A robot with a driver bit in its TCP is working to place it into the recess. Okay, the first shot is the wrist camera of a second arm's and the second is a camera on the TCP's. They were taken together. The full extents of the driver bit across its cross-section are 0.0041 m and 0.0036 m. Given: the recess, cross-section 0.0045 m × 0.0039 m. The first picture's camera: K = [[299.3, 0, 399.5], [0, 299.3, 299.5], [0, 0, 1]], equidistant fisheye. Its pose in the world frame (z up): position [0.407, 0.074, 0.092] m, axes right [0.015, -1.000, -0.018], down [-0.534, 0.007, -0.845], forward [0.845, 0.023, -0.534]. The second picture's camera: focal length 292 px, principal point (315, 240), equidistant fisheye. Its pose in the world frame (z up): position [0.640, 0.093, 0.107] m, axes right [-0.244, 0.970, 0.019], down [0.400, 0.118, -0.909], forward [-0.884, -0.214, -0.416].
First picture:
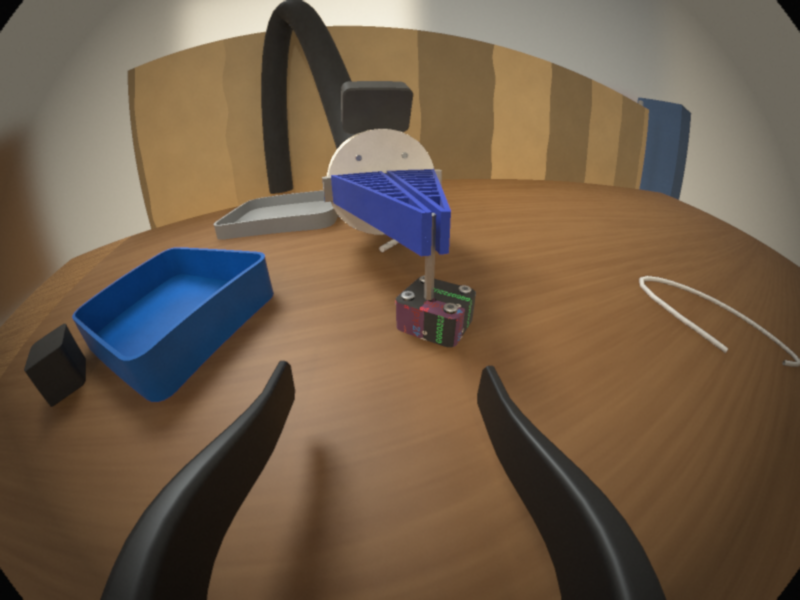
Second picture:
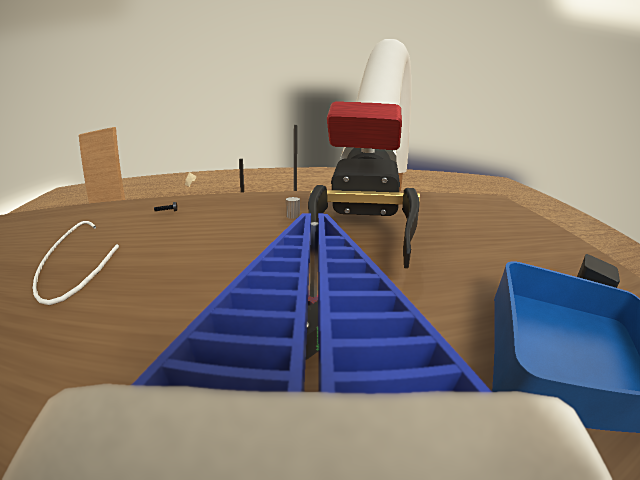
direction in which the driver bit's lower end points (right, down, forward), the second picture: [-0.02, 0.91, 0.42]
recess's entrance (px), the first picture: (432, 299)
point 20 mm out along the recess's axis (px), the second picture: (308, 269)
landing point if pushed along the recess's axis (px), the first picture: (428, 303)

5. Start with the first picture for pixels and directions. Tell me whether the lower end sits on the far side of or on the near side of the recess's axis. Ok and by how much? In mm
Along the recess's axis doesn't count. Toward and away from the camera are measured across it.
3.5 mm to the near side
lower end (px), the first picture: (428, 298)

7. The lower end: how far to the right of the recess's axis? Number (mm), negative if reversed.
-1.6

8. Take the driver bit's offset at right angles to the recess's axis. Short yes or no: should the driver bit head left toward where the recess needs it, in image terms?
No
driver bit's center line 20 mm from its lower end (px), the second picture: (313, 261)
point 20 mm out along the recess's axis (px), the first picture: (433, 260)
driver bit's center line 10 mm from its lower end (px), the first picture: (429, 278)
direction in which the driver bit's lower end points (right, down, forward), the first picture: [0.02, 0.85, 0.53]
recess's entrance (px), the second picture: (307, 303)

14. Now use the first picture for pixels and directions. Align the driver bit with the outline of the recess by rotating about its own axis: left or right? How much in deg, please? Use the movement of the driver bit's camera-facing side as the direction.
Unclear from this view: probably between 28° left and 15° right. A closer look or another angle would help.
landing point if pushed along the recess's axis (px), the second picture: (313, 300)
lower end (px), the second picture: (313, 295)

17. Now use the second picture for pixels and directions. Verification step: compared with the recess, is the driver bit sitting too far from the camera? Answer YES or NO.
YES
